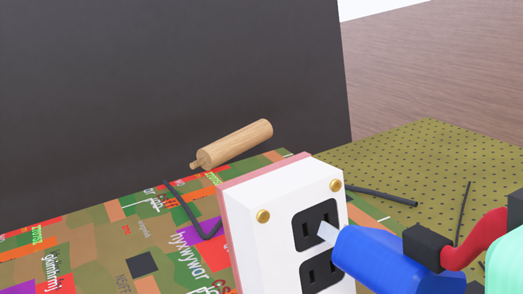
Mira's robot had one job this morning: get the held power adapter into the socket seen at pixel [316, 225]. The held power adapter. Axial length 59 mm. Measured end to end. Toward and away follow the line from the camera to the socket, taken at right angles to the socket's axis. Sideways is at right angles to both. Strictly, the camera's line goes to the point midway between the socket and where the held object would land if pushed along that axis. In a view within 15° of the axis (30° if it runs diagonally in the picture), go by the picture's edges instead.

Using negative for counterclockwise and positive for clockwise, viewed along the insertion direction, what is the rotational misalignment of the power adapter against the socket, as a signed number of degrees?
+30.2°

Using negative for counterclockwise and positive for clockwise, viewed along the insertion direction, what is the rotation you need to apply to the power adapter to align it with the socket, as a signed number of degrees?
-30.2°

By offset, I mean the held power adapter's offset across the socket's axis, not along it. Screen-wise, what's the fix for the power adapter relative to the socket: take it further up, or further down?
Take it further down on the screen.

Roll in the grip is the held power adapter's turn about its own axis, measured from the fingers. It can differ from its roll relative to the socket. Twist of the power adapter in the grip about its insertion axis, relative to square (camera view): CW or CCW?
CW

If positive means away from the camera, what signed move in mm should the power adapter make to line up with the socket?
+15.9 mm

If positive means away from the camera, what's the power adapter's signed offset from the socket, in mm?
-15.9 mm
